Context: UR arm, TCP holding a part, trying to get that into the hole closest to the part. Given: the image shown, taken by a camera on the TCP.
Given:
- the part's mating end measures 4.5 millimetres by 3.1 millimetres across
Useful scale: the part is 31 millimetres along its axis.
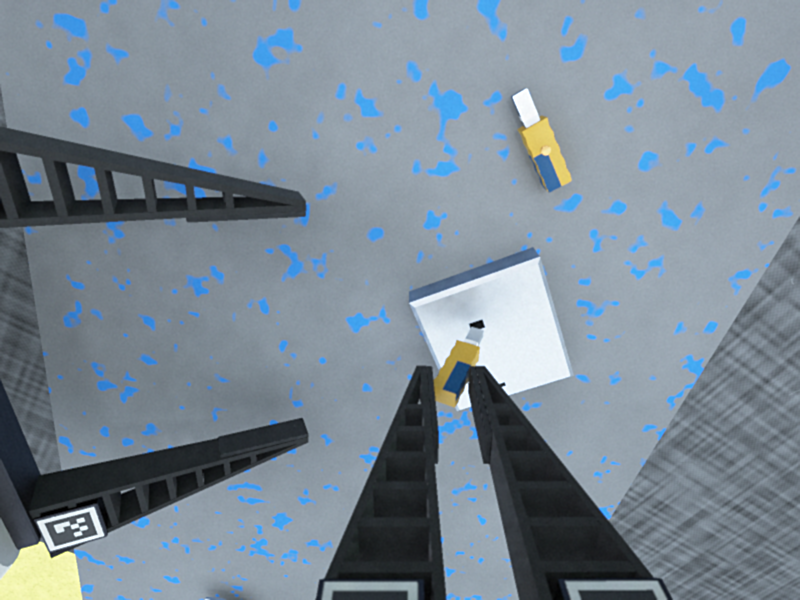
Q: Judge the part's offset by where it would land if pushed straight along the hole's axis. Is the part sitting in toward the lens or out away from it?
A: in

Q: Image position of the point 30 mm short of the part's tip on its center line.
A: (444, 393)

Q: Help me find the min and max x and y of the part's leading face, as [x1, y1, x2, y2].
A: [470, 326, 484, 336]

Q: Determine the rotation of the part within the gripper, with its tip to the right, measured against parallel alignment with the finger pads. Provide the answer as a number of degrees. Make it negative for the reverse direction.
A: +25.7

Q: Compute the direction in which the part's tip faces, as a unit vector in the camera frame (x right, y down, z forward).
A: [0.43, -0.57, 0.70]

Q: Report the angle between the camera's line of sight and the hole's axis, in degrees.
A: 30.8°

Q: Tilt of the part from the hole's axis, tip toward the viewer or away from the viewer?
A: toward

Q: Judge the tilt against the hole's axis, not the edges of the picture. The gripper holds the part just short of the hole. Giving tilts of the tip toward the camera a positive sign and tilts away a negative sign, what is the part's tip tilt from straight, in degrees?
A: +4.0°

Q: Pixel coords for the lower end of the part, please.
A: (477, 331)

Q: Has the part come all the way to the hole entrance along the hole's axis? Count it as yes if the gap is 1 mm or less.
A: no

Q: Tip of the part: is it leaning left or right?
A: Right.

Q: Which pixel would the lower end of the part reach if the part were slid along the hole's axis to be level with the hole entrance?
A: (475, 323)

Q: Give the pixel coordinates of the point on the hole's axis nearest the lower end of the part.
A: (479, 334)

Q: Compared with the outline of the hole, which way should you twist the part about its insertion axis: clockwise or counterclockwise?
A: Twist it counterclockwise.

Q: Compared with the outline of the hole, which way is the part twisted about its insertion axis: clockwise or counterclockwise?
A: It's twisted clockwise.

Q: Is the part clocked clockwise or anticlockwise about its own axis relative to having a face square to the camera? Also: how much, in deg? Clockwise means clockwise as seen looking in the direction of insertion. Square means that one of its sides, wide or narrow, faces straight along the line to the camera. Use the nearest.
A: anticlockwise, 15.8°
